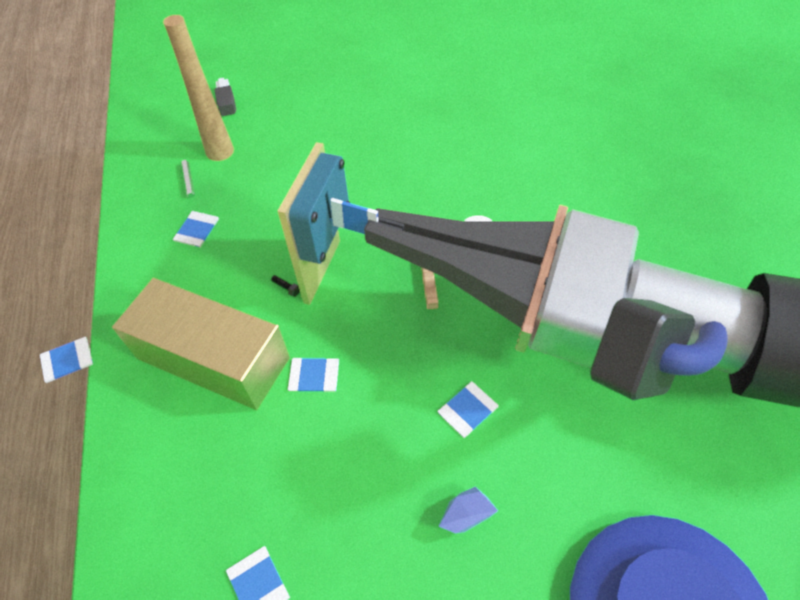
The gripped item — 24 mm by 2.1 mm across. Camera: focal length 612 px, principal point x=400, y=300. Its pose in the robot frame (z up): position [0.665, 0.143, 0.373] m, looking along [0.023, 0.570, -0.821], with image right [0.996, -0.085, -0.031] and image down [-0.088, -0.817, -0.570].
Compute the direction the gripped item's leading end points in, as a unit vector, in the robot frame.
[-0.90, 0.42, 0.04]
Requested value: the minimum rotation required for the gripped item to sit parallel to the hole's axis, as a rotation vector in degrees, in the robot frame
[-1, -2, 3]
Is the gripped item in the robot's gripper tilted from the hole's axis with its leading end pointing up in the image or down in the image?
up
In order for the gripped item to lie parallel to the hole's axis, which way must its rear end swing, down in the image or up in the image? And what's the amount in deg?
up, 4 deg
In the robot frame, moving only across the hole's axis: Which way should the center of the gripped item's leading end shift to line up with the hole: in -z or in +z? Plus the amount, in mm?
+z, 3.8 mm
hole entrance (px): x=328, y=207
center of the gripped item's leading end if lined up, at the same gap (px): x=331, y=207
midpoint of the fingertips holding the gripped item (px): x=369, y=224
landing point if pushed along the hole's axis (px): x=329, y=211
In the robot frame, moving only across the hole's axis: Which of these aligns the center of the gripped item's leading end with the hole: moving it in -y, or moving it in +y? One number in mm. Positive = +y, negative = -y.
0.3
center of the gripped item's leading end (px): x=332, y=212
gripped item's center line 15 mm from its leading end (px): x=353, y=218
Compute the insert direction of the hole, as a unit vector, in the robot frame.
[-0.93, 0.38, 0.00]
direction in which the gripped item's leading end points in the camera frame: [-0.94, -0.29, 0.19]
